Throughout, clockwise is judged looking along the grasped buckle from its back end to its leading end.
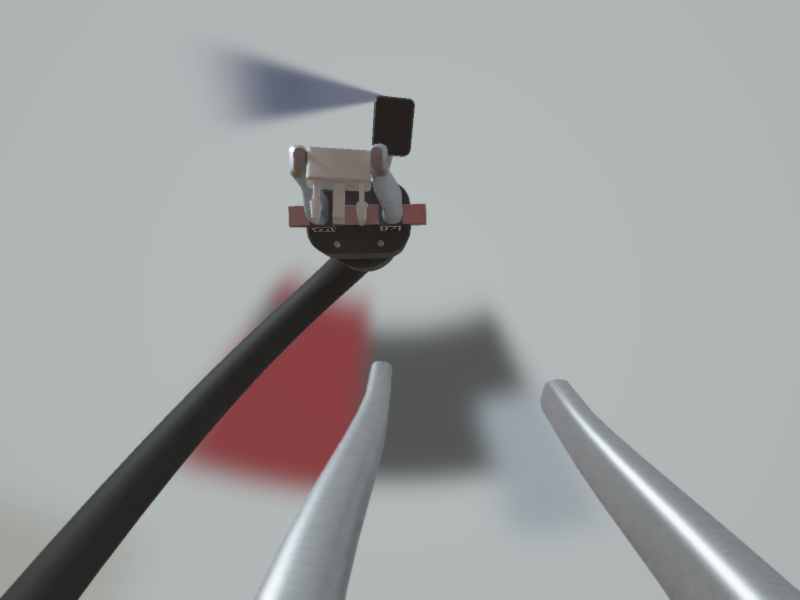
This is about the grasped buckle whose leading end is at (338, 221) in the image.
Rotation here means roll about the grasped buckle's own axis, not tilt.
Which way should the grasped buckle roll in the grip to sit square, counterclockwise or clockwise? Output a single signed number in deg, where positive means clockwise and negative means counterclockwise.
+6
